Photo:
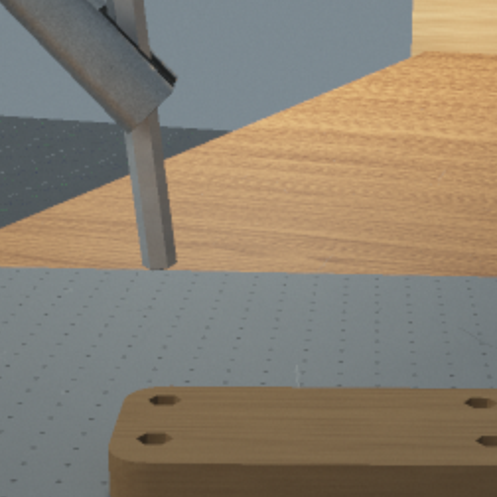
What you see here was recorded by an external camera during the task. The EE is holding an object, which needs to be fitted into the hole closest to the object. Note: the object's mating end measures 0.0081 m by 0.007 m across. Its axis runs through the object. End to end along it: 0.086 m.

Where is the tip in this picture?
(160,265)
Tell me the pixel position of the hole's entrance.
(164,400)
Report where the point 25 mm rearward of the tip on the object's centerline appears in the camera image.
(146,161)
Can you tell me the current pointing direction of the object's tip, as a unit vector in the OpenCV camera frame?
[0.08, 0.92, 0.38]
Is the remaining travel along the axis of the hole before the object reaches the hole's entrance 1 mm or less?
No
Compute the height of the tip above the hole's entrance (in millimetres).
34
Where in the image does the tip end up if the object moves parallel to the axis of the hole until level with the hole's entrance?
(162,405)
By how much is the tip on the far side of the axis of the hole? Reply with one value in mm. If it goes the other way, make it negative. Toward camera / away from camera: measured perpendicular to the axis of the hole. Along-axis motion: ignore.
-4
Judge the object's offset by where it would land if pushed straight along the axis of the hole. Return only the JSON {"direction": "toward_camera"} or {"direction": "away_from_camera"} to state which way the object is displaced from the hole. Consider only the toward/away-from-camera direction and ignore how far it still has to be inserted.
{"direction": "toward_camera"}
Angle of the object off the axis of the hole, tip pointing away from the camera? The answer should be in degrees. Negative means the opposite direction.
5
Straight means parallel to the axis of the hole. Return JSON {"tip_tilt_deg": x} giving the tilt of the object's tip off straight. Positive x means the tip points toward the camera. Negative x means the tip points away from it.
{"tip_tilt_deg": -5}
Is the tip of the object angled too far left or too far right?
Too far right
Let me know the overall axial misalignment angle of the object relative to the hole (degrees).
8
